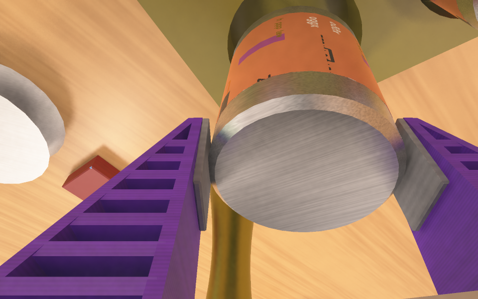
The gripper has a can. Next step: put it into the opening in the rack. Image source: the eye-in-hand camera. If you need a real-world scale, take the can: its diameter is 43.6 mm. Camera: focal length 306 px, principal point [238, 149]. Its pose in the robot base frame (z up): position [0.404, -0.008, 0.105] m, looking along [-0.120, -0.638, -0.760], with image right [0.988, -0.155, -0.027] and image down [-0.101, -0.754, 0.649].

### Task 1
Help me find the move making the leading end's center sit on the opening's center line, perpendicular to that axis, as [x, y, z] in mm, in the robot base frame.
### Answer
[0.9, 4.2, 0.0]
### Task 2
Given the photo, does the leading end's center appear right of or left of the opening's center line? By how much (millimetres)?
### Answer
Left, 1.7 mm
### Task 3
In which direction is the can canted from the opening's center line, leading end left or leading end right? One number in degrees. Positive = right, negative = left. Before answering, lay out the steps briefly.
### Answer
Leading end at [294, 69]
50 mm back along its center line: [301, 175]
If it were straight, that would be at [318, 170]
The difference has a component of 17.8 px left
At about 4.51 px/mm, that's 17.8 / 4.51 = 3.9 mm
Its rear end leans asin(3.9 / 50) = 4° that way, so its leading end points right
Answer: 4
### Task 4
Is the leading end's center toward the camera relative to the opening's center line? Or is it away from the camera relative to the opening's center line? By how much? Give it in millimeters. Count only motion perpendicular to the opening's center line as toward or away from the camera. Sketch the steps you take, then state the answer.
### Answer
Leading end at [294, 69], opening at [293, 47]
Gap along the axis ≈ 9.2 mm
Pushed straight in, it lands at [291, 58]
Its miss has a component of 10.1 px away from the camera
Scale that way ≈ 2.57 px/mm
Offset = 10.1 / 2.57 = 3.9 mm
Answer: Away, 3.9 mm
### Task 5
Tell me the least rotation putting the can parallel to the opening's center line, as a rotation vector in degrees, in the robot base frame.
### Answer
[-1, 4, 0]
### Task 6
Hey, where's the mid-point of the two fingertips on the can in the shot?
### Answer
[298, 142]
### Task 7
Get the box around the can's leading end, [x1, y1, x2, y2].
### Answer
[238, 11, 353, 115]
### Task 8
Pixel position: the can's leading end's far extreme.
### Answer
[305, 114]
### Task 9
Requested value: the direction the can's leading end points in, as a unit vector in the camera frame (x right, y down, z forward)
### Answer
[0.10, -0.67, 0.73]
